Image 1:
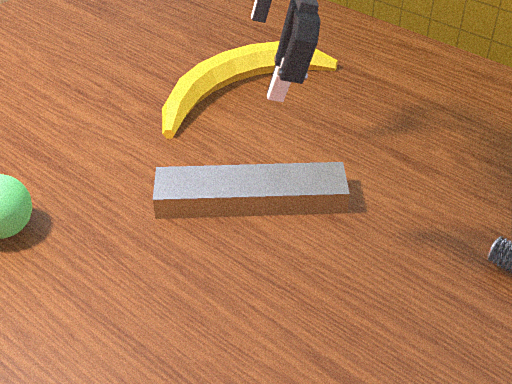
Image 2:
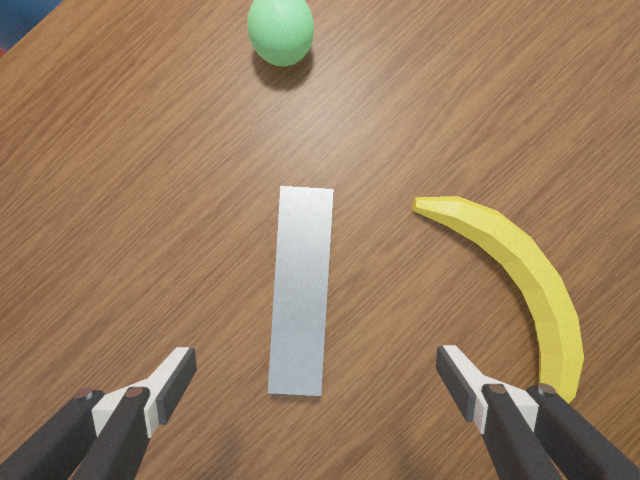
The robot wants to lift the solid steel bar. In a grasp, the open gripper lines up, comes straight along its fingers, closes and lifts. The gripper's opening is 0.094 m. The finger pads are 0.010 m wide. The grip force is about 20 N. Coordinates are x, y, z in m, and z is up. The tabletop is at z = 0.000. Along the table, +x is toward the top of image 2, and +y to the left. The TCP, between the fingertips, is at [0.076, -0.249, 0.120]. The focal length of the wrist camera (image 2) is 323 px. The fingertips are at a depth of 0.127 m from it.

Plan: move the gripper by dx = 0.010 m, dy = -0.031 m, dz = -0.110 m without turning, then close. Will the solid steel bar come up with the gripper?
No
